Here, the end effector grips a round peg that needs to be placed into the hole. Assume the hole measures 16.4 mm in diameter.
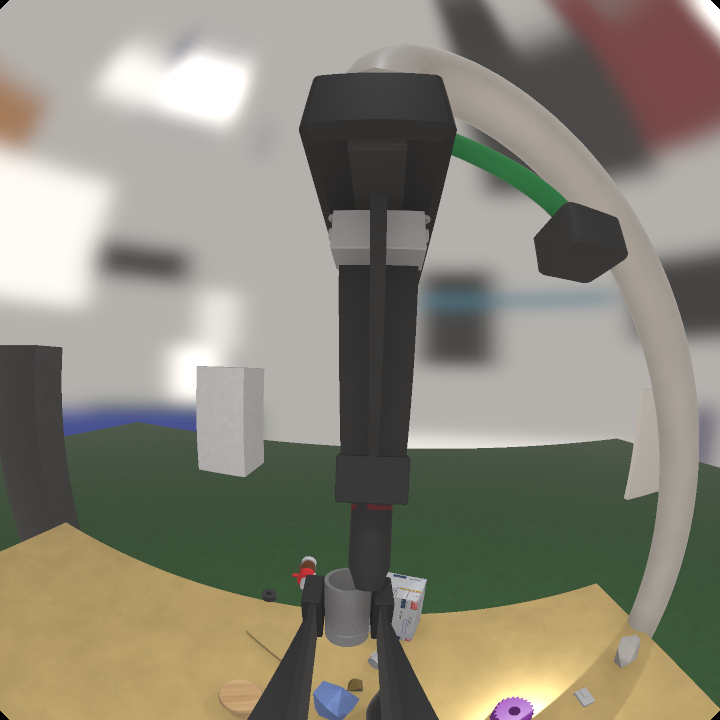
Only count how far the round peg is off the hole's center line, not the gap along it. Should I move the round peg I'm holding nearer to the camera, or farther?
I should move it farther.
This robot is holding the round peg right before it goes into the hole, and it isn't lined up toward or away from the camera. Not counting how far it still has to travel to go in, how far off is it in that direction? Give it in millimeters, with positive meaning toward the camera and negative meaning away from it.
+11.5 mm
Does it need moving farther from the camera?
Yes.
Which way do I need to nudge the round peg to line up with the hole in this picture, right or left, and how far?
Left, 7.9 mm
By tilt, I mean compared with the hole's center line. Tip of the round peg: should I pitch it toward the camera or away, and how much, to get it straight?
Away, 21.9°
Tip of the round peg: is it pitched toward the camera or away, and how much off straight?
Toward, 21.9°
